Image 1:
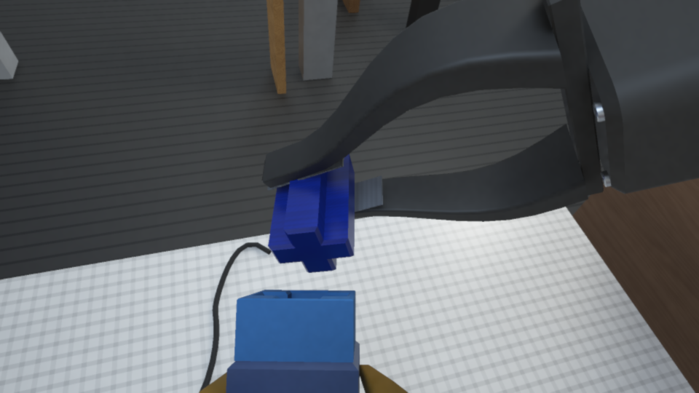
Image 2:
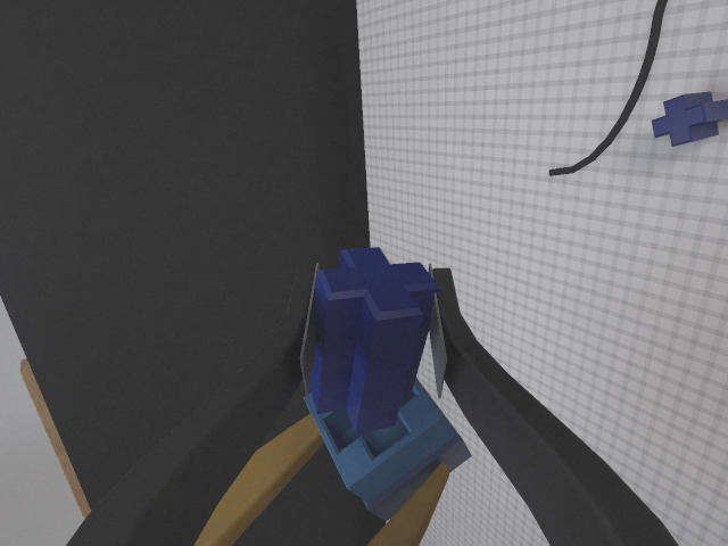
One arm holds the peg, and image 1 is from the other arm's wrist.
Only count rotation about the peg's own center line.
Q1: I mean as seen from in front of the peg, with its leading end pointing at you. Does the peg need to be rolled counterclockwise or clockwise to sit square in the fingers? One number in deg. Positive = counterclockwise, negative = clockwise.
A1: 19
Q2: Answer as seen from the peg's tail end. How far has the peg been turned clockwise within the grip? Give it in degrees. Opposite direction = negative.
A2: -19
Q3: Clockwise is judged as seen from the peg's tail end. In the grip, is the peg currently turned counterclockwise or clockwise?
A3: counterclockwise
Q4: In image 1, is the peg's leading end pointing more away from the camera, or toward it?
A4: toward
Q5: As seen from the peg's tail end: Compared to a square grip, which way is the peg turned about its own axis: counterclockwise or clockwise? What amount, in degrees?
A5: 19° counterclockwise
